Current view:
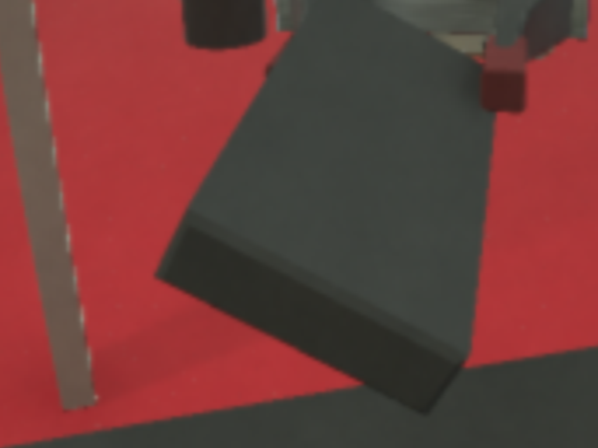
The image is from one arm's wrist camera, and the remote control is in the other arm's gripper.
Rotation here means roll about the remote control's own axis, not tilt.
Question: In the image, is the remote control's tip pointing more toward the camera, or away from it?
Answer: toward
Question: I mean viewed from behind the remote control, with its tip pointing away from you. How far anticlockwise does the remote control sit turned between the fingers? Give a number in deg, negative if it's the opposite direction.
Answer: 29
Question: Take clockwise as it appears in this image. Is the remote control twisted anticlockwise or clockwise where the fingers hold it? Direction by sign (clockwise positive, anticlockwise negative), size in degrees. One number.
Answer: 29
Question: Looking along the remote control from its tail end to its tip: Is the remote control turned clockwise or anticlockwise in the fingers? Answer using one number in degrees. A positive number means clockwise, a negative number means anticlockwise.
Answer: -29
